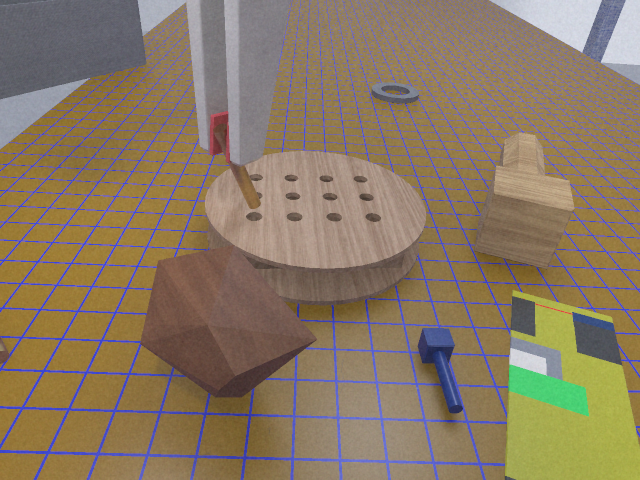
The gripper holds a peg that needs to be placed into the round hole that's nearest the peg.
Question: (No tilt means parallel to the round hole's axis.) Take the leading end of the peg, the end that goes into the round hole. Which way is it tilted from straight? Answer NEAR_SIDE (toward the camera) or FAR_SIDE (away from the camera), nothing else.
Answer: FAR_SIDE
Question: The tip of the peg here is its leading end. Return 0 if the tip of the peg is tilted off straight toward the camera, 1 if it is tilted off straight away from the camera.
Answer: 1
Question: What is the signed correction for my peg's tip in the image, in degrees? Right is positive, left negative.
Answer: -18°
